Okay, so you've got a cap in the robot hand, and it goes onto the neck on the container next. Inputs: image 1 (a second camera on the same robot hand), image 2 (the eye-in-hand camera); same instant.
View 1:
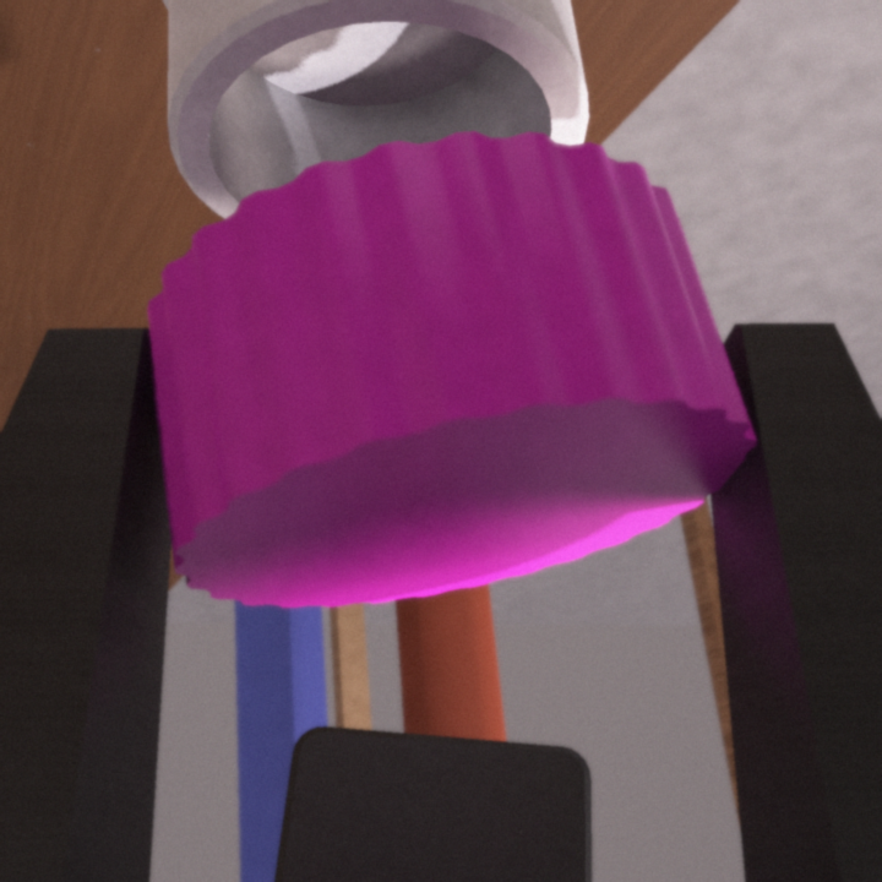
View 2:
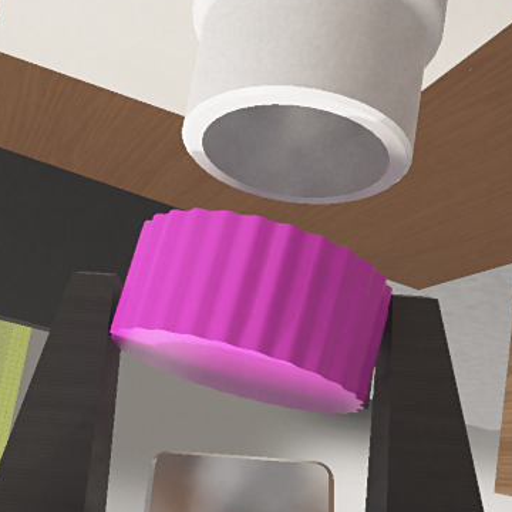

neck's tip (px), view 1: [382, 151]
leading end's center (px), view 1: [420, 308]
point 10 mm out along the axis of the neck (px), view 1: [391, 246]
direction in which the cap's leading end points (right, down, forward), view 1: [-0.21, -0.91, 0.35]
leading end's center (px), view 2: [264, 269]
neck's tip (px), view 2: [293, 156]
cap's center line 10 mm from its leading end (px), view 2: [247, 326]
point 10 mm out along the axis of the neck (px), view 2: [284, 213]
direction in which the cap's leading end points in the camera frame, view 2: [0.28, -0.95, 0.15]
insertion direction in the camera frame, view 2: [0.17, -0.97, 0.16]
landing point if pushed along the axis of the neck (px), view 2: [281, 165]
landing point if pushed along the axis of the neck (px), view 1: [401, 121]

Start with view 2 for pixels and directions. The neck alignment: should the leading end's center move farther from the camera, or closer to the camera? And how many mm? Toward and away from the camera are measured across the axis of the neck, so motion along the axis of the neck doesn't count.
3.9 mm closer

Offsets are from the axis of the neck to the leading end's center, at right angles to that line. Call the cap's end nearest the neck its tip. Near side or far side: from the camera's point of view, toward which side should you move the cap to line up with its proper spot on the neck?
Near side

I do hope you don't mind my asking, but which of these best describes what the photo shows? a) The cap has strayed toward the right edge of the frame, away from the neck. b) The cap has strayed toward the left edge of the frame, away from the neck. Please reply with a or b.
b

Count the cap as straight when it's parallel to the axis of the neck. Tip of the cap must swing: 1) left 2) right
1

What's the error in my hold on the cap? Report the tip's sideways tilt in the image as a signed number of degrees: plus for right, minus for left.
6.4°

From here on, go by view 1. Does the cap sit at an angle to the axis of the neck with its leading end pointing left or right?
left

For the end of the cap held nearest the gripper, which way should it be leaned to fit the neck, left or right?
left
